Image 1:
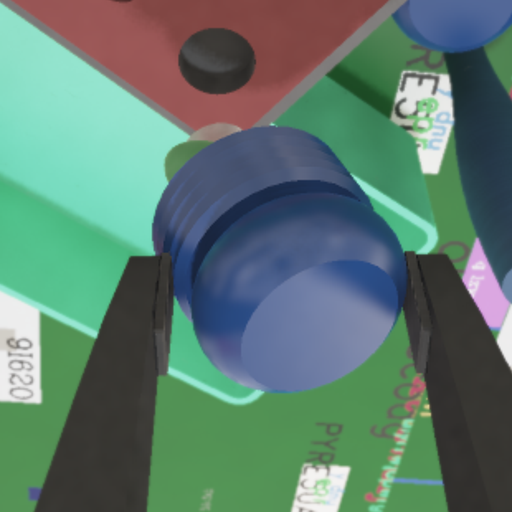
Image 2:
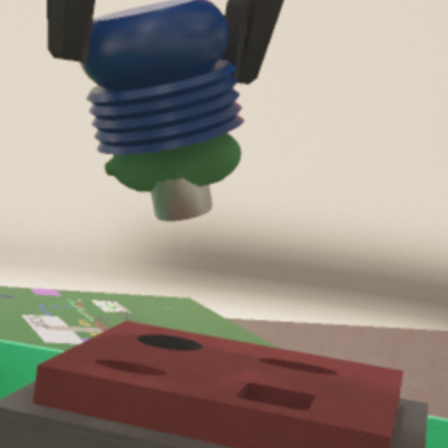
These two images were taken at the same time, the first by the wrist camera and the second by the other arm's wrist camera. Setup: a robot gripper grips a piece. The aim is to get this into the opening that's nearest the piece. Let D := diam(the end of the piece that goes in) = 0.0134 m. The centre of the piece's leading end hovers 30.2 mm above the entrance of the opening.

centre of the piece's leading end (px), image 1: (214, 154)
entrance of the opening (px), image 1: (217, 61)
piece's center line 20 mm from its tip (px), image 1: (255, 220)
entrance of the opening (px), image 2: (169, 342)
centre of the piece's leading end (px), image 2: (184, 212)
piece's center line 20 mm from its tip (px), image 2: (168, 126)
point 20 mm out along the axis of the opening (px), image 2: (179, 256)
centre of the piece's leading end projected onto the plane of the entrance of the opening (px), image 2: (168, 341)
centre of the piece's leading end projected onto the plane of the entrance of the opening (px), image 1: (217, 63)
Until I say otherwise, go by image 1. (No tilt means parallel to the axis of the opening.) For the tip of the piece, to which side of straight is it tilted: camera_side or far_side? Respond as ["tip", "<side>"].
["tip", "far_side"]
